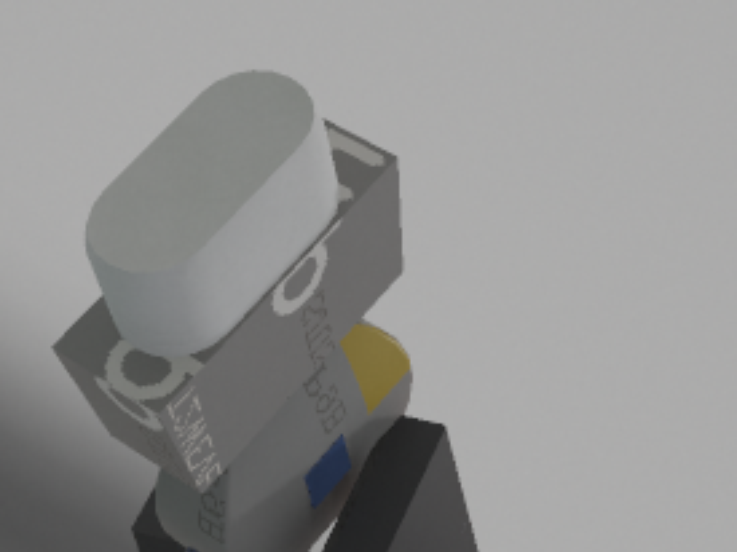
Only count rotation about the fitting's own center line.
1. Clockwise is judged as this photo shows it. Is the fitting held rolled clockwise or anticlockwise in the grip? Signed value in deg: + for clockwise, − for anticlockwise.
17

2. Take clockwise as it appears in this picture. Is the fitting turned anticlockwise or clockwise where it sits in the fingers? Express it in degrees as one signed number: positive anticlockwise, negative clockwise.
-17

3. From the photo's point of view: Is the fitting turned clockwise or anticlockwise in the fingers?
Clockwise

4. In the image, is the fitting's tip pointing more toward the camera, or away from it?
Toward
